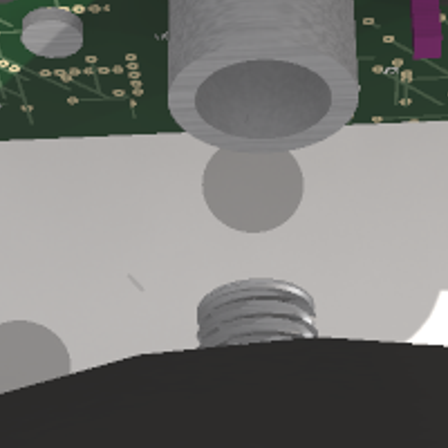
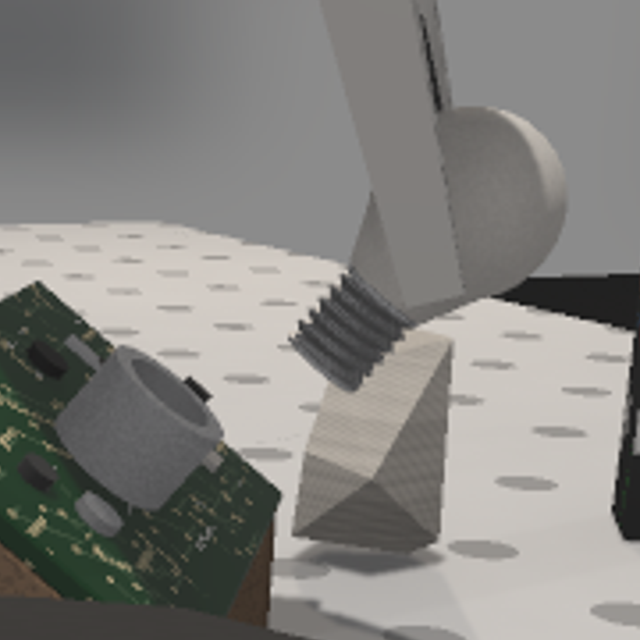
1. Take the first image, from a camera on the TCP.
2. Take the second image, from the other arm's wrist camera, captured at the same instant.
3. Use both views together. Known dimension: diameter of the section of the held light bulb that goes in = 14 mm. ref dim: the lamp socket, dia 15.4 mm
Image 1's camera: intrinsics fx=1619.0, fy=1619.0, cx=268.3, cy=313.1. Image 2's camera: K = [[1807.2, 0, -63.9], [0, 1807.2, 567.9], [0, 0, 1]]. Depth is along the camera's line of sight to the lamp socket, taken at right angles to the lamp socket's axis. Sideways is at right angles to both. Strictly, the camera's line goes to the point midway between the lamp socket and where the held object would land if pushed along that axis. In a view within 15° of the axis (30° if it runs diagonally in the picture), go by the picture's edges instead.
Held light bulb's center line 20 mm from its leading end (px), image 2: [414, 260]

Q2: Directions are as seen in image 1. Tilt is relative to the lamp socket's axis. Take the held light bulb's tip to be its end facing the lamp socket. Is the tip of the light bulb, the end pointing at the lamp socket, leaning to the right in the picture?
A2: No

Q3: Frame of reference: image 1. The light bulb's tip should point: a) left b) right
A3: b

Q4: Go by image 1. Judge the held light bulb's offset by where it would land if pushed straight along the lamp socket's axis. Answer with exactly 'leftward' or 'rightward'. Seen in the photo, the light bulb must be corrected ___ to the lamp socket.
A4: rightward

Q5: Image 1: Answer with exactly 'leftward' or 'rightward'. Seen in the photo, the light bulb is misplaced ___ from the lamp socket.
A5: leftward

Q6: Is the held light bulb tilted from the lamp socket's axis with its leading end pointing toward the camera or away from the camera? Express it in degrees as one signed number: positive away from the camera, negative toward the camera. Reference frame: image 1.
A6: 0
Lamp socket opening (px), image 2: [170, 392]
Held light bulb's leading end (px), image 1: [255, 305]
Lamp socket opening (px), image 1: [263, 100]

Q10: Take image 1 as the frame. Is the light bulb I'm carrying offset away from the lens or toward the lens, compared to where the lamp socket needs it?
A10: It's offset away from the lens.

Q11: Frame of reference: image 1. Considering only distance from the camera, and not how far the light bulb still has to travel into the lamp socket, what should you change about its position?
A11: Move it closer to the camera
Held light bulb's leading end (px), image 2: [319, 364]
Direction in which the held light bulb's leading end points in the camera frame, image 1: [-0.06, -0.89, 0.46]
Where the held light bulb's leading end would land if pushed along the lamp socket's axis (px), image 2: [237, 454]
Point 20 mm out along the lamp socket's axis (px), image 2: [257, 293]
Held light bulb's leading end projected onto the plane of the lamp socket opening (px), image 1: [252, 168]

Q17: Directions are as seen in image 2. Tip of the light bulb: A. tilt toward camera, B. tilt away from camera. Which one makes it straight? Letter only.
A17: B
